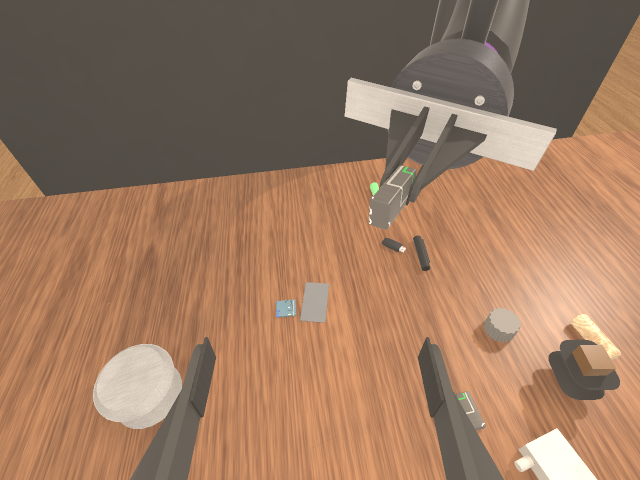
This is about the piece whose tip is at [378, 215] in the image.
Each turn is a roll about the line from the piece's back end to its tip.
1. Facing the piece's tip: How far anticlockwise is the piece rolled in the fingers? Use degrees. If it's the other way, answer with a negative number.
+8

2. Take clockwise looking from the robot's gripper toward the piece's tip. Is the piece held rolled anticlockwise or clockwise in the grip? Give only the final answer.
Clockwise

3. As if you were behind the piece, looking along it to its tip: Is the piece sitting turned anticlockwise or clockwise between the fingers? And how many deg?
Clockwise, 8°
